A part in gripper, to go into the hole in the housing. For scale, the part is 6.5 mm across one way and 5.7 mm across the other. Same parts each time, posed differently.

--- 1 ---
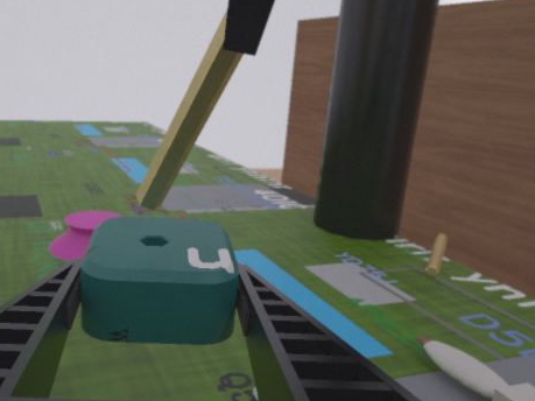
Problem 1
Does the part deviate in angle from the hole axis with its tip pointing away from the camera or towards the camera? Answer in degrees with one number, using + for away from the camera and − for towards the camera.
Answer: +26.2
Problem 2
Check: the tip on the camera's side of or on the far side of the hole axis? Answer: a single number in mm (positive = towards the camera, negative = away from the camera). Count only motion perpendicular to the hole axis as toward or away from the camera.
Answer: -2.0
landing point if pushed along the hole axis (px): [146, 237]
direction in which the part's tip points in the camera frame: [-0.38, 0.69, 0.61]
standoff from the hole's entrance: 9.1 mm

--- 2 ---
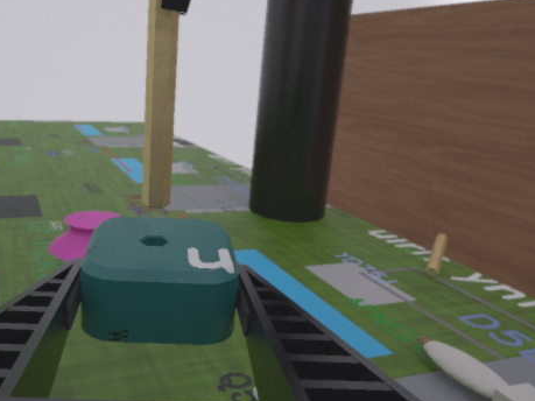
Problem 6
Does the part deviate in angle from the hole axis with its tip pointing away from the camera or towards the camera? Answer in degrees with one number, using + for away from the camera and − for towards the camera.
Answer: +0.1
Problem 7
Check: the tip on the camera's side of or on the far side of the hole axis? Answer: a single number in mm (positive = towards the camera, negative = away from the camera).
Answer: +0.1
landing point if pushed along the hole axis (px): [154, 240]
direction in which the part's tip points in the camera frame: [-0.05, 0.96, 0.27]
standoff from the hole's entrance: 8.9 mm

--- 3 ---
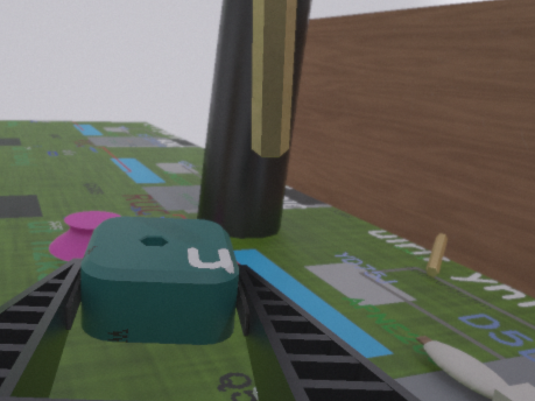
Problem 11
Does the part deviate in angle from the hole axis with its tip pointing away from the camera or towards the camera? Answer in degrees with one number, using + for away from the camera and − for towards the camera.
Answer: +16.3
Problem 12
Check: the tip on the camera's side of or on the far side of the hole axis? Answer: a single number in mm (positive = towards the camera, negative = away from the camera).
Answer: +21.8
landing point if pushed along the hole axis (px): [256, 291]
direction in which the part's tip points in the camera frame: [0.07, 0.85, 0.52]
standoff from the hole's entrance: 27.6 mm
